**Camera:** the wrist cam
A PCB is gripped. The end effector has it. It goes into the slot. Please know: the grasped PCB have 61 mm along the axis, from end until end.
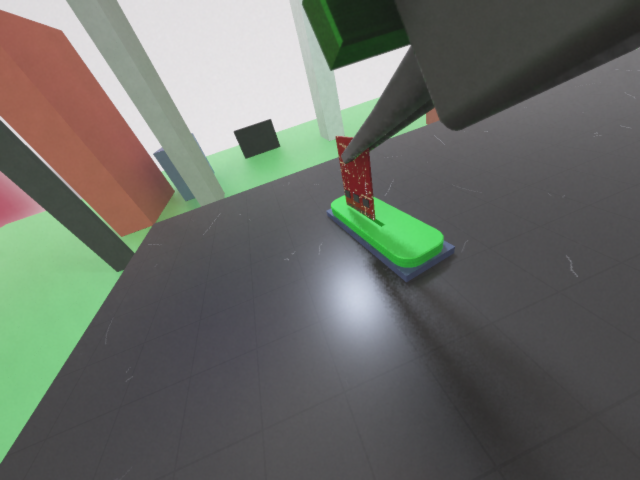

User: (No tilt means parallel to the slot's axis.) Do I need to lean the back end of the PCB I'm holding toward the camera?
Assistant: Yes.
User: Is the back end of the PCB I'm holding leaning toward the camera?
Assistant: No.
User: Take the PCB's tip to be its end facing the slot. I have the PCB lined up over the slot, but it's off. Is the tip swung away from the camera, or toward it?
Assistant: Toward the camera.
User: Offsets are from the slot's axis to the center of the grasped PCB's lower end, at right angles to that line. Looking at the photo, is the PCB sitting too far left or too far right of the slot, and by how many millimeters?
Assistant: Too far left, 5.4 mm
